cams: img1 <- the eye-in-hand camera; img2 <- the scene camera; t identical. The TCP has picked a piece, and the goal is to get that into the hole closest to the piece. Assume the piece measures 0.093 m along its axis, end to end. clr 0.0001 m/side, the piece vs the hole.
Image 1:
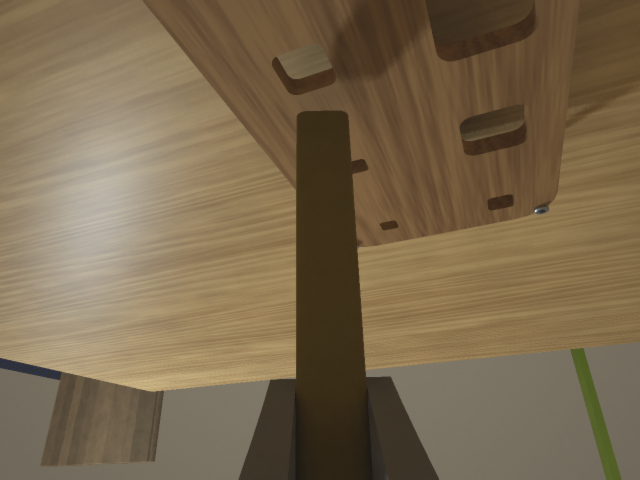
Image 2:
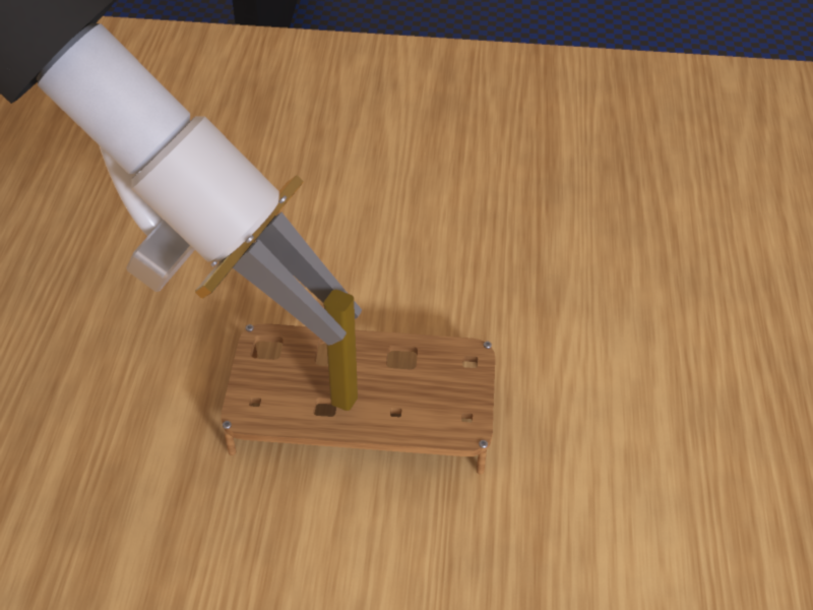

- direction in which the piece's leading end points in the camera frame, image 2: [-0.01, 0.66, 0.75]
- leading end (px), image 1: (322, 128)
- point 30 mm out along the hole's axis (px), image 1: (305, 165)

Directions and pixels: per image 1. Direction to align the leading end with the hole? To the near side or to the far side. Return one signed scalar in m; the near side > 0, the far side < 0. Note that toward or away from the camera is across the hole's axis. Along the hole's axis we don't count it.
0.0115

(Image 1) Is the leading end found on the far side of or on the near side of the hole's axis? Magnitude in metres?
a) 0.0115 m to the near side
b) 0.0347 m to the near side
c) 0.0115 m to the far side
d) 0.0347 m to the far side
c

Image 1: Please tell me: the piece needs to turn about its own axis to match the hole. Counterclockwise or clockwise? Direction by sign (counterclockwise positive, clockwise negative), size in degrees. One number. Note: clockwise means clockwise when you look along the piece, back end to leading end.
21

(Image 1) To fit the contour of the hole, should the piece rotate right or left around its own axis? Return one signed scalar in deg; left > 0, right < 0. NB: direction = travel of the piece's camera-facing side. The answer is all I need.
21
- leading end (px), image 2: (344, 399)
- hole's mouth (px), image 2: (325, 407)
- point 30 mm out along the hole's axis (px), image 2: (323, 377)
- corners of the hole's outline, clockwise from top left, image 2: (315, 397), (337, 398), (335, 417), (312, 415)
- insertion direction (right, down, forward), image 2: [-0.01, 0.66, 0.75]
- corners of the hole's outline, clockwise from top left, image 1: (267, 59), (319, 41), (339, 82), (291, 97)
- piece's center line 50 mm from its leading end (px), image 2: (341, 349)
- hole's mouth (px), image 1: (304, 71)
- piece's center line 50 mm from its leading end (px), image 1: (328, 303)
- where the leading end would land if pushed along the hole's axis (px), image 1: (321, 103)
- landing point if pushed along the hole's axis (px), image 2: (344, 408)
